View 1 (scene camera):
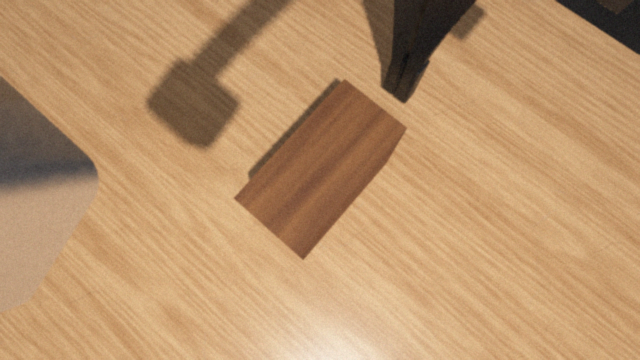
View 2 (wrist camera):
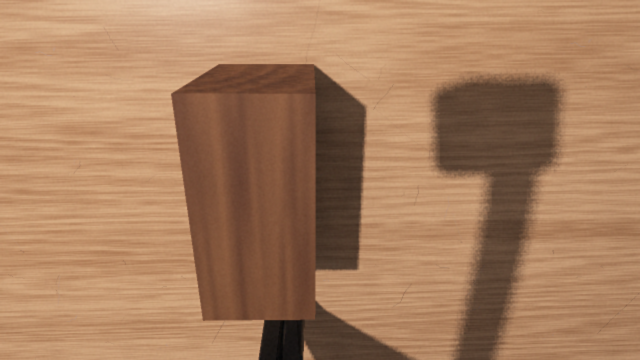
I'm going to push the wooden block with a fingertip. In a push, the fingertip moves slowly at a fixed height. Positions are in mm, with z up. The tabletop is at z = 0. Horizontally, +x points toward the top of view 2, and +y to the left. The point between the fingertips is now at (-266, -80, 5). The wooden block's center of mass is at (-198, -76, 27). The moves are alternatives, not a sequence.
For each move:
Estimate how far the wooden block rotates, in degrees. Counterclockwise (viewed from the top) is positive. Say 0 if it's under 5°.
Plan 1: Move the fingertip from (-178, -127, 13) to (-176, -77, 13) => 30
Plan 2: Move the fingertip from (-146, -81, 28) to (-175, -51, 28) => 25
